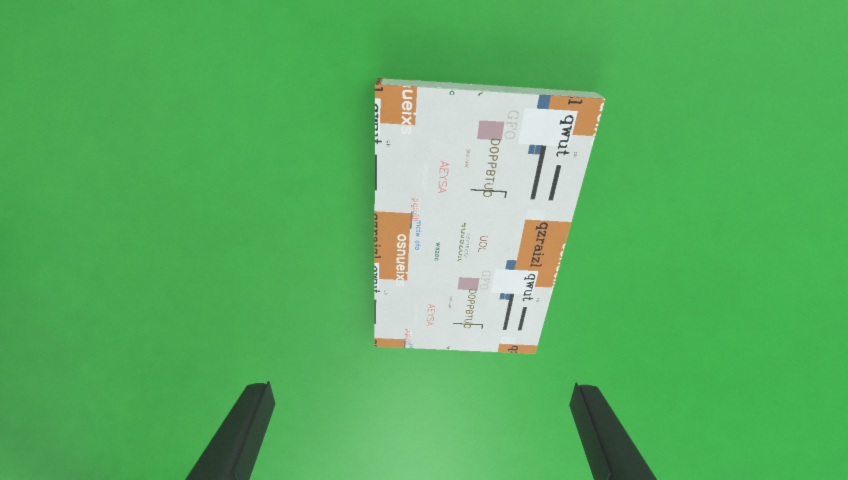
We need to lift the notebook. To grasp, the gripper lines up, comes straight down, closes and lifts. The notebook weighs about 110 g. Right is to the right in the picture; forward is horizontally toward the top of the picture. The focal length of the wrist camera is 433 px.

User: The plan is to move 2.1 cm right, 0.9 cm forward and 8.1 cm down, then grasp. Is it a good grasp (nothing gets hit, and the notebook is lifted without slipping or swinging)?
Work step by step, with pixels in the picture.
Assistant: Open fingertips: (364, 238) and (570, 239)
Their height above the table: 0.5 cm
Way in: clear.
The fingers overlap it by 0.7 cm from their tips.
Width at the pads: 8.8 cm
Once gripped, the pads press on it head-on.
Weight: about 110 g
Center of mass: (468, 237), 0.3 cm horizontally from the middle of where it's gripped
The pads can hold that.
Answer: Yes

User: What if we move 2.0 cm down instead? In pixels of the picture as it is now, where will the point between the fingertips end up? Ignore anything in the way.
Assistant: (422, 349)

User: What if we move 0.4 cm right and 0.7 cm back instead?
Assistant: (435, 407)

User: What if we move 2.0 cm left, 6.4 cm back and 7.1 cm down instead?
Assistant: (386, 364)

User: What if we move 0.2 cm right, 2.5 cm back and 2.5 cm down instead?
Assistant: (427, 383)
